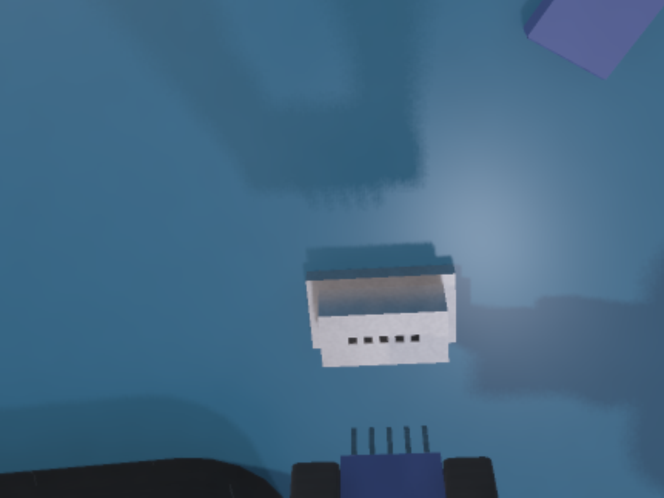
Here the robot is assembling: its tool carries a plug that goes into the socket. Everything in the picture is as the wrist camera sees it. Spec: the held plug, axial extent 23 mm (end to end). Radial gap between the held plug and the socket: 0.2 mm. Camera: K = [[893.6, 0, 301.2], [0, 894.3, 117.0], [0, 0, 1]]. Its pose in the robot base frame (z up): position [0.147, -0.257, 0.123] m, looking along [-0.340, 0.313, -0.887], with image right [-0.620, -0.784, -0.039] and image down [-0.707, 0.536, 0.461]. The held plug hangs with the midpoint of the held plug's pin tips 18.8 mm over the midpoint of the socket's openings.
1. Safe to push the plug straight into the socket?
Yes. It's lined up and straight, so guide it straight in.
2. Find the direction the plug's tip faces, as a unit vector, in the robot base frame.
[0.00, 0.00, -1.00]
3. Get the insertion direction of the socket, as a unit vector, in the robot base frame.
[0.00, 0.00, -1.00]
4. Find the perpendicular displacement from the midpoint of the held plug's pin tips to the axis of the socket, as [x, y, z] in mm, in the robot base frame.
[0.0, -0.1, 0.0]
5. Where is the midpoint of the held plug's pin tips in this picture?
(389, 428)
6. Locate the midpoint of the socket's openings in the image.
(384, 339)
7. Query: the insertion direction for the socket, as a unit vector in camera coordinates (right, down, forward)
[0.04, -0.46, 0.89]
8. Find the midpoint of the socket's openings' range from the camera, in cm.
15.1 cm
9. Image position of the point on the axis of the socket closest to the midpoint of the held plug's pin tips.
(389, 428)
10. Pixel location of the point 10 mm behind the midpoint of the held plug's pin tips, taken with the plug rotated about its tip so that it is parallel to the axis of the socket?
(392, 485)
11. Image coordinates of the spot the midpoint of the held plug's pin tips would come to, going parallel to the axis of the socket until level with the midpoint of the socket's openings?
(383, 340)
